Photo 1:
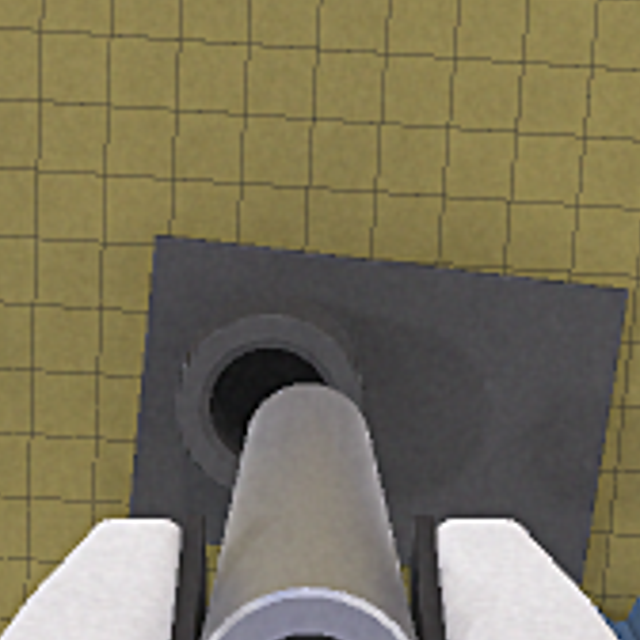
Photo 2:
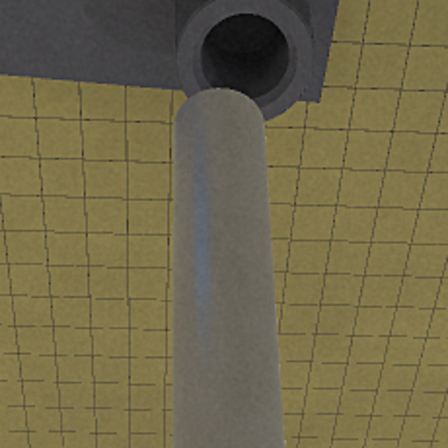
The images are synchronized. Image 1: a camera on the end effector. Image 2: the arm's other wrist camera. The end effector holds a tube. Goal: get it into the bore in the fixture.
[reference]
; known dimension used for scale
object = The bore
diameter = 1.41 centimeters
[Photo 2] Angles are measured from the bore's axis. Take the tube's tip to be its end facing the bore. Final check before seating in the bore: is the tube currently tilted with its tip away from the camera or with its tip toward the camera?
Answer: It is tilted with its tip 5° toward the camera.
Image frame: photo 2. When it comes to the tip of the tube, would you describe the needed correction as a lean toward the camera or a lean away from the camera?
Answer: Away
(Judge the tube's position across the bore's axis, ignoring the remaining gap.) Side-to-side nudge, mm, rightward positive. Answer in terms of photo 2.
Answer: 4.4 mm
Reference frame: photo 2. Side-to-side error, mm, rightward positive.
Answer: -4.4 mm
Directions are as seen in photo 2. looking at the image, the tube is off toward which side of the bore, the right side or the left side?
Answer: the left side
